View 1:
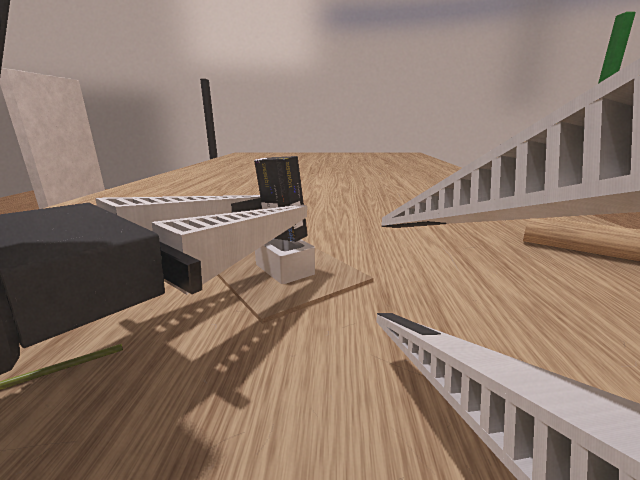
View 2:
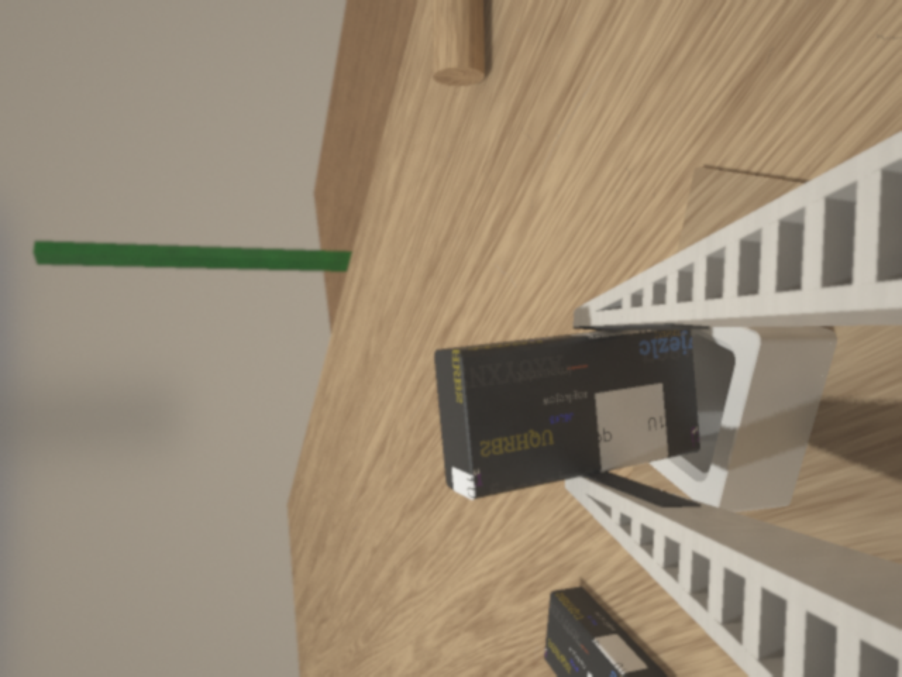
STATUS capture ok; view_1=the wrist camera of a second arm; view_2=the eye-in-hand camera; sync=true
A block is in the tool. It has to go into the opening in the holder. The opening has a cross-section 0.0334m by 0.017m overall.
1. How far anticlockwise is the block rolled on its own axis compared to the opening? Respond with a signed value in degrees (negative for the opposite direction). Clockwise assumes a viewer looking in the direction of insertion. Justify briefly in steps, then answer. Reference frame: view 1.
Across its tip, its midline runs from (272, 234) to (302, 238)
Matched to the opening, that would run from (277, 232) to (297, 240)
So it's rolled about 19° anticlockwise
=> 19

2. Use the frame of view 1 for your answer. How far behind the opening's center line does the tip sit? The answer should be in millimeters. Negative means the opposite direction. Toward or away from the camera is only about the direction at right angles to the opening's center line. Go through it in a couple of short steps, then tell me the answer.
View 1: tip at (287, 236), opening at (283, 242)
View 2: tip at (674, 386), opening at (693, 403)
Let g be the gap along the axis, d the offset away from view 1's camera, and s the offset to the right in view 1
s ≈ 3.4 mm
In view 1 it looks 4.4 mm out along the axis: 0.94 g + 0.35 d = 4.4
In view 2 it looks -4.6 mm across the axis (down is positive): 0.58 d - 0.82 s = -4.6
Solving: g = 5.8 mm, d = -3.1 mm
=> -3.1

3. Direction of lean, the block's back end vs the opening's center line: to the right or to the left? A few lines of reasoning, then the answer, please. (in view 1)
Tip at (287, 236)
50 mm back along its center line: (277, 174)
If it were straight, that would be at (284, 173)
The difference has a component of 6.7 px to the left
At about 1.34 px/mm, that's 6.7 / 1.34 = 5.0 mm
Its back end leans asin(5.0 / 50) = 6° that way, so its tip points to the right
=> Left

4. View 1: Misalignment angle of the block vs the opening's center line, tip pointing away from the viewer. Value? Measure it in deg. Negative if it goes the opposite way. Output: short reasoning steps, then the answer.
If it were straight, the block would be seen about 71° from end-on
It's seen about 72° from end-on
Its back end leans 72 - 71 = 1° away from the viewer, so its tip points toward the viewer
=> -1

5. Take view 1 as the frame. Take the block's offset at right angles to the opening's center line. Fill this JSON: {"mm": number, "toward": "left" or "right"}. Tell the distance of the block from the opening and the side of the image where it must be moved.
{"mm": 3.4, "toward": "left"}

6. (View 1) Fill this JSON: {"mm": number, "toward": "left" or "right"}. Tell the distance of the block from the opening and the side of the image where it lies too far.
{"mm": 3.4, "toward": "right"}

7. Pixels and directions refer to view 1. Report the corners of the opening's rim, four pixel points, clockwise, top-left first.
(264, 238), (282, 235), (303, 246), (284, 250)

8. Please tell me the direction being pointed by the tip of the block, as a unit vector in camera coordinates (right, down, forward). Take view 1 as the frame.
[0.10, 0.94, 0.33]

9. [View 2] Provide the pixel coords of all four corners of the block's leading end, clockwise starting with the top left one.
(649, 324), (691, 323), (702, 453), (659, 444)

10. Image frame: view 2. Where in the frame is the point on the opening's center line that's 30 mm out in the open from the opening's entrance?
(592, 408)

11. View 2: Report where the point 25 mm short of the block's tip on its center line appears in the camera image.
(592, 399)

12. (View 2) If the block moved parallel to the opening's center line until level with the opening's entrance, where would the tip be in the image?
(693, 385)

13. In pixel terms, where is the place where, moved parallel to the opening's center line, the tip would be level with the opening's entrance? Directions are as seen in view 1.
(287, 243)

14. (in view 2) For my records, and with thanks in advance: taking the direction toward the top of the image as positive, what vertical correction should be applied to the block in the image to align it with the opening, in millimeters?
-4.6 mm
